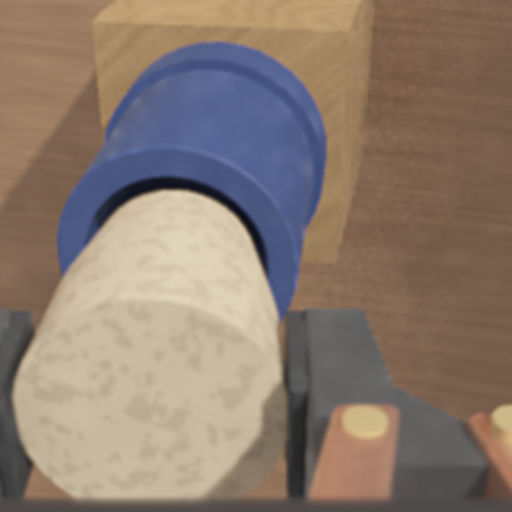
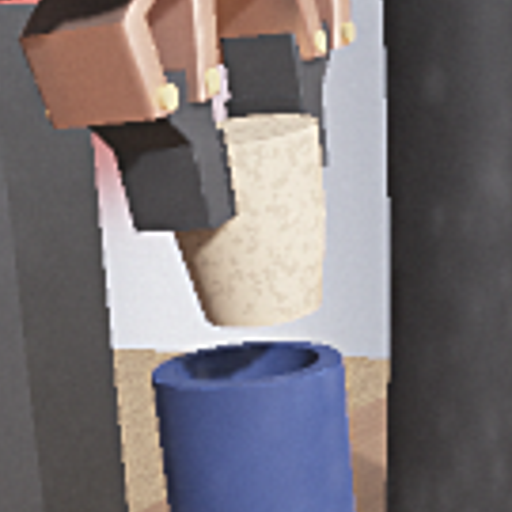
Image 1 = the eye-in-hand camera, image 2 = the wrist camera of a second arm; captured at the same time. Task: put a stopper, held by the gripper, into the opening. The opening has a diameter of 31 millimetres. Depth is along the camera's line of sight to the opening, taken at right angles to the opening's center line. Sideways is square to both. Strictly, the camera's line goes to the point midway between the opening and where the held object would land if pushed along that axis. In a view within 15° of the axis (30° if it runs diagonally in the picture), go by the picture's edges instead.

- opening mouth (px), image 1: (176, 263)
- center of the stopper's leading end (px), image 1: (176, 265)
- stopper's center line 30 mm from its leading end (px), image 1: (158, 378)
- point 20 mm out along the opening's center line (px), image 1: (151, 326)
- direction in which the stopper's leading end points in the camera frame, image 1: [0.00, -0.56, 0.83]
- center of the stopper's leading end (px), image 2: (262, 309)
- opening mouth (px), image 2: (246, 362)
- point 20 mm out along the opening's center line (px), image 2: (237, 271)
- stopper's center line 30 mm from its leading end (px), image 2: (240, 169)
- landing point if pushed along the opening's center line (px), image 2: (268, 366)
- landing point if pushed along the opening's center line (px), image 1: (190, 228)
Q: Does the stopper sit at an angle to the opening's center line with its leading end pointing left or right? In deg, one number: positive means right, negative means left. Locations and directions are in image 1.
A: -6
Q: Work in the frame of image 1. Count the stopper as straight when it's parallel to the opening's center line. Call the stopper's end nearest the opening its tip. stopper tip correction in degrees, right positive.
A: 6
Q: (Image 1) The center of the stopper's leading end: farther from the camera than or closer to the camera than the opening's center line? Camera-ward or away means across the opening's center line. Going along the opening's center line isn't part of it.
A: closer
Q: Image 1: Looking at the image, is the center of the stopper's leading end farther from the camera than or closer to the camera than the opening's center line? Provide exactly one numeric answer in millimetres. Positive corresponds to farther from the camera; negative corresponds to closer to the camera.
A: -7.0
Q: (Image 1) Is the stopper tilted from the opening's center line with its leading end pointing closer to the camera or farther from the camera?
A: farther
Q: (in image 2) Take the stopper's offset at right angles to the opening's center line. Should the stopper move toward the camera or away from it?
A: away
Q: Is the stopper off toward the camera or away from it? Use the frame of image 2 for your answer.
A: toward
